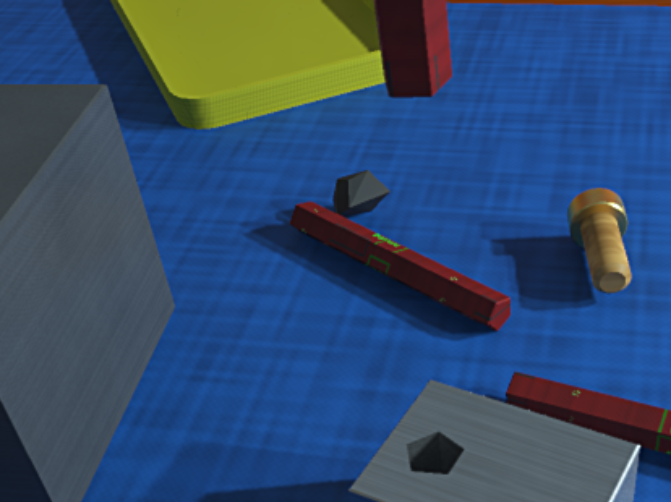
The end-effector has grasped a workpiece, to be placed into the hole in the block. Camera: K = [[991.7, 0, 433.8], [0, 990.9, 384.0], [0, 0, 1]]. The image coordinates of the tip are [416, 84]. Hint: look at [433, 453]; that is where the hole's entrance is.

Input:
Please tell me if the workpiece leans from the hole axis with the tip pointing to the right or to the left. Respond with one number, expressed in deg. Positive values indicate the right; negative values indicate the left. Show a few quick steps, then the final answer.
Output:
Tip at [416, 84]
10 mm back along its center line: [409, 23]
If it were straight, that would be at [411, 23]
The difference has a component of 2.0 px to the left
At about 6.54 px/mm, that's 2.0 / 6.54 = 0.3 mm
Its top leans asin(0.3 / 10) = 2° that way, so its tip points to the right
Final answer: 2
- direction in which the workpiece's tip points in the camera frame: [0.09, 0.73, 0.68]
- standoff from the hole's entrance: 87.7 mm
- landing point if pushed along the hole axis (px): [444, 454]
